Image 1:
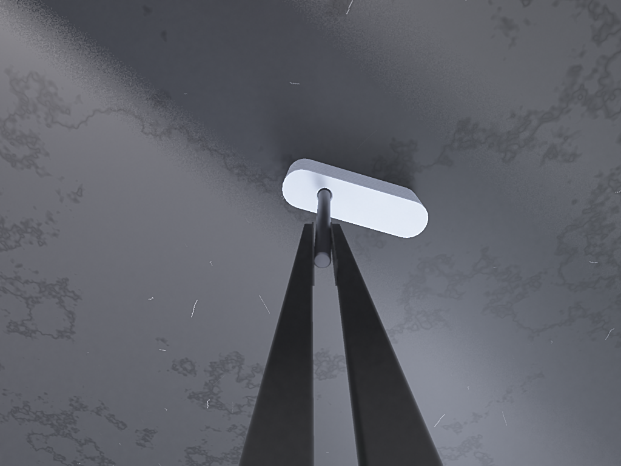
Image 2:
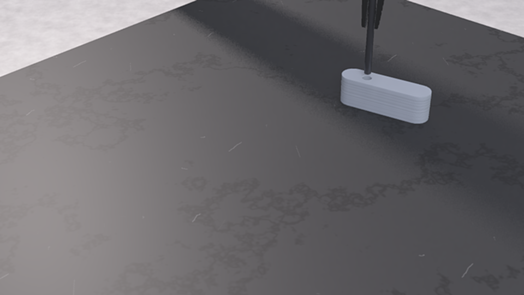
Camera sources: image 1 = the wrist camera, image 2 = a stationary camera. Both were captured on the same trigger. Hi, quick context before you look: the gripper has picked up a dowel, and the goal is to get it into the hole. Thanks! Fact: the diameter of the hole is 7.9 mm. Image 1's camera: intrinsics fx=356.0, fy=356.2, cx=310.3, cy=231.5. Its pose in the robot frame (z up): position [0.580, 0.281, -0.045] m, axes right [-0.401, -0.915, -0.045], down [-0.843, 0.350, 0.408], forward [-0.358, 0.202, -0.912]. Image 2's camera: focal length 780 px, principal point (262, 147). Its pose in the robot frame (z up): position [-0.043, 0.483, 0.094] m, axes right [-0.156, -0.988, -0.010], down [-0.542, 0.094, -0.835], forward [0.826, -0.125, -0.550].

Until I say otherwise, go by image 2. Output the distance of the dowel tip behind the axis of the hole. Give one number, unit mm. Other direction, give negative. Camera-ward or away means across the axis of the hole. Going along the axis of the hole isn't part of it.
1.2
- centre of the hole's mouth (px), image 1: (324, 195)
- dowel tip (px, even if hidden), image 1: (324, 195)
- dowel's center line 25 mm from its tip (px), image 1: (323, 212)
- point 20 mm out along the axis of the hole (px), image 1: (324, 208)
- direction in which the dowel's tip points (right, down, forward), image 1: [0.04, -0.41, 0.91]
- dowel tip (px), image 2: (367, 73)
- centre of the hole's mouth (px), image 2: (367, 77)
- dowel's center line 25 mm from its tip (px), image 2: (369, 46)
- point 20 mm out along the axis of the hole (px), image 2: (368, 56)
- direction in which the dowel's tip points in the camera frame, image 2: [0.01, 0.84, 0.55]
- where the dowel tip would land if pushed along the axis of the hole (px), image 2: (367, 76)
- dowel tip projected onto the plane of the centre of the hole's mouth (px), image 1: (324, 193)
